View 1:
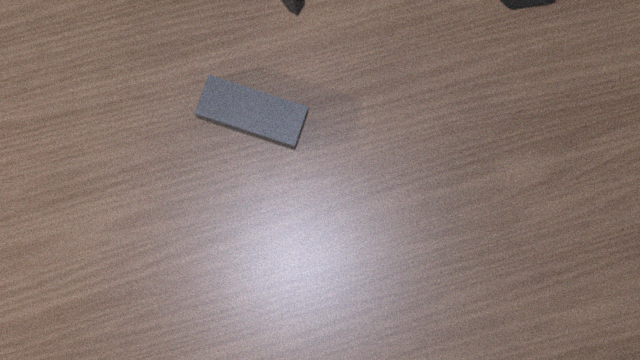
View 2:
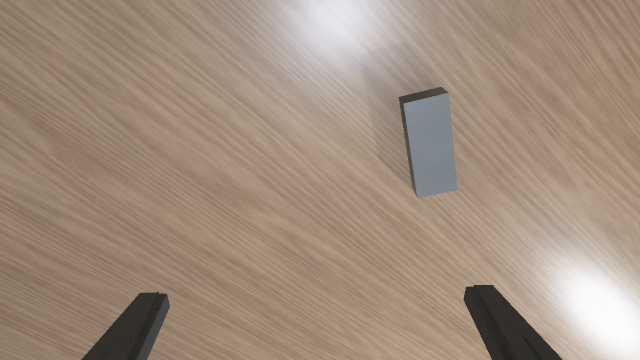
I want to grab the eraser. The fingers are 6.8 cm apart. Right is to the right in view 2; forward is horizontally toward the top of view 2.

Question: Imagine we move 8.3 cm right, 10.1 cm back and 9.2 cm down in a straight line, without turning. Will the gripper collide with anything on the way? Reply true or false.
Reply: false
